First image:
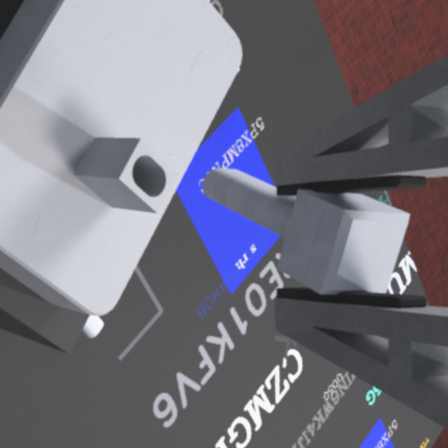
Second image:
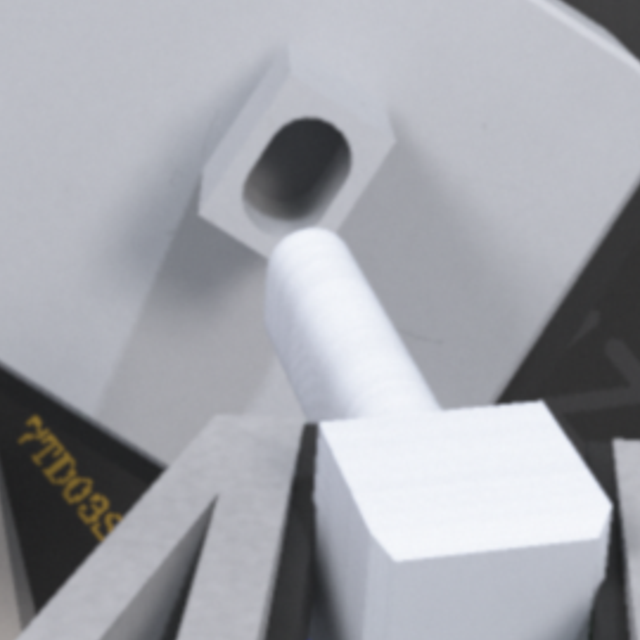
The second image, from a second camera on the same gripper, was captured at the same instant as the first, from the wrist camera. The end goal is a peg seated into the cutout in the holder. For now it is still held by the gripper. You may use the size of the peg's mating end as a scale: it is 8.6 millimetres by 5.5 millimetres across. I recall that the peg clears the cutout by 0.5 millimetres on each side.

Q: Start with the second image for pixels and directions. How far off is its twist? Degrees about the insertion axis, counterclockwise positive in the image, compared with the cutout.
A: +31
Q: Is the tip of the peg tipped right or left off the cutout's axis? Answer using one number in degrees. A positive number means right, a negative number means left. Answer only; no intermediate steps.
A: -13
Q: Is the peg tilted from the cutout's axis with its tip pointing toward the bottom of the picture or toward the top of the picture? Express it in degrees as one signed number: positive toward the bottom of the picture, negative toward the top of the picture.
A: -11
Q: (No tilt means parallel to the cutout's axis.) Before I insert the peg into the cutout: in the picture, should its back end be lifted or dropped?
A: Lifted
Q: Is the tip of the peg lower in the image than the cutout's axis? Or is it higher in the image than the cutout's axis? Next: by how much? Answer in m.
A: Lower, 0.002 m
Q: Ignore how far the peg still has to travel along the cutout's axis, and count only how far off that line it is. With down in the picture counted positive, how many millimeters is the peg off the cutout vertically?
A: 2 mm
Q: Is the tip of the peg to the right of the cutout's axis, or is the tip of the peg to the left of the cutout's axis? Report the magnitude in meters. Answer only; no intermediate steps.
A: 0.000 m
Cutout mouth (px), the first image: [149, 176]
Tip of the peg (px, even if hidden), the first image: [221, 183]
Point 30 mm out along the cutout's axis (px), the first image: [272, 185]
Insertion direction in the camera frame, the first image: [-0.59, -0.11, 0.80]
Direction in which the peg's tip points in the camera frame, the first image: [-0.40, -0.34, 0.85]
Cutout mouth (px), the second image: [297, 177]
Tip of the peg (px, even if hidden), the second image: [305, 287]
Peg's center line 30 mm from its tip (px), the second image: [451, 568]
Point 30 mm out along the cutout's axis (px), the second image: [307, 299]
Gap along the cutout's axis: 0.021 m
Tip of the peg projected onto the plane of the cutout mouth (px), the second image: [298, 205]
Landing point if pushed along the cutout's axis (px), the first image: [141, 176]
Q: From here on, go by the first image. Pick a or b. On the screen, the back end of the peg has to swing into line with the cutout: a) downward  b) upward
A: b
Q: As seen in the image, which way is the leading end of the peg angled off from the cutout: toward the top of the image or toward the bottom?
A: top
